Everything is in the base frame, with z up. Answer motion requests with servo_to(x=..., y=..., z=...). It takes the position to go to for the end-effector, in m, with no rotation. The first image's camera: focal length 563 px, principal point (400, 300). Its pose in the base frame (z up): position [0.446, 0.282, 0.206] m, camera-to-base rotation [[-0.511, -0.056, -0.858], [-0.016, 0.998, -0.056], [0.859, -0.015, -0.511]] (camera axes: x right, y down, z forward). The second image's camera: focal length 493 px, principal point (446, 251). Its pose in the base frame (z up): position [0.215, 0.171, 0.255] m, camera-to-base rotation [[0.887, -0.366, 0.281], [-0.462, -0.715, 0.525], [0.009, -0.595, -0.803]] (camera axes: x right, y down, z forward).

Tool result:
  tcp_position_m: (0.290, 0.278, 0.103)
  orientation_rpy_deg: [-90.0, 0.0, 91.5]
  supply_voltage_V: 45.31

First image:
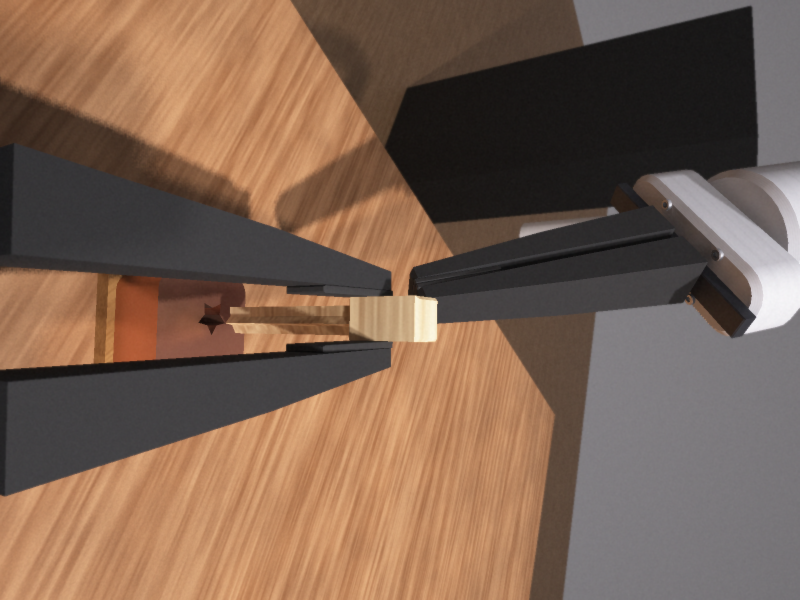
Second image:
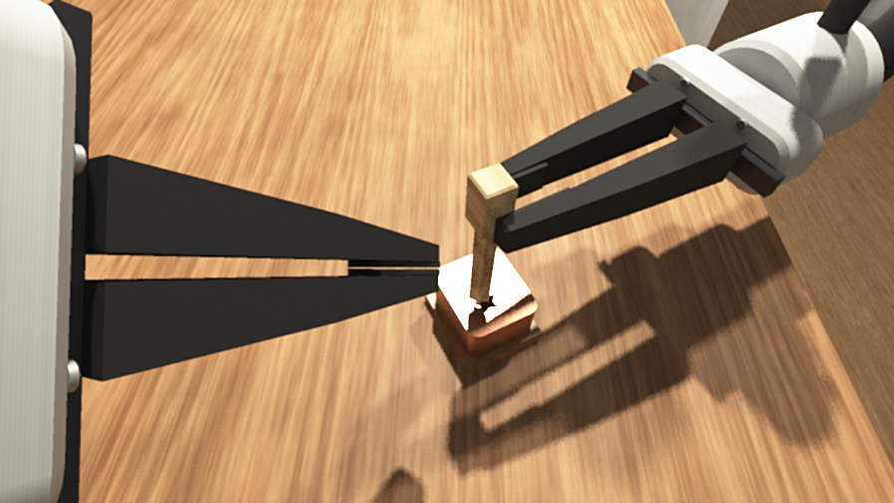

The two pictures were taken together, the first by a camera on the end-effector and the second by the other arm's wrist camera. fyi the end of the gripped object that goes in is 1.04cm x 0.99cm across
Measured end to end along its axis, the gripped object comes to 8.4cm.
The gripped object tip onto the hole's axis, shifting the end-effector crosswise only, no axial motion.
servo_to(x=0.295, y=0.278, z=0.103)
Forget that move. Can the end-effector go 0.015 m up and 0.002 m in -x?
servo_to(x=0.288, y=0.278, z=0.118)
